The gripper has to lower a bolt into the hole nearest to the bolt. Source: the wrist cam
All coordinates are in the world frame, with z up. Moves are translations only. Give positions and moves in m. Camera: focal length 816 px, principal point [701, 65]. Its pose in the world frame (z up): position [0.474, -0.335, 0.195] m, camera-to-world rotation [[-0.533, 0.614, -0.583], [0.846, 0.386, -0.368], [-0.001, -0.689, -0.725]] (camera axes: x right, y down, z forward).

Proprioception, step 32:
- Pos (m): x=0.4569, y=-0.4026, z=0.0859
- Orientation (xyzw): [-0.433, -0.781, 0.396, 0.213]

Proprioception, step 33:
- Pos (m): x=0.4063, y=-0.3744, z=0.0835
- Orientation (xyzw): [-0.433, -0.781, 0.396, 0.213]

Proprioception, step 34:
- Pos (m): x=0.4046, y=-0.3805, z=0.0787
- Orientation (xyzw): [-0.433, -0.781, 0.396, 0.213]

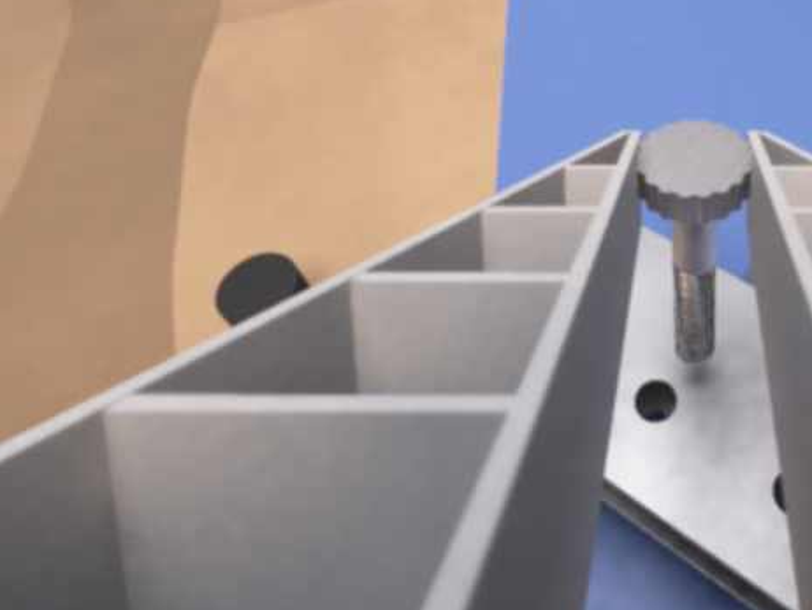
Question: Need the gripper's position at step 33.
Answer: x=0.4063, y=-0.3744, z=0.0835
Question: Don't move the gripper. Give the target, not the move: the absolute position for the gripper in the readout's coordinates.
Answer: x=0.4046, y=-0.3805, z=0.0787
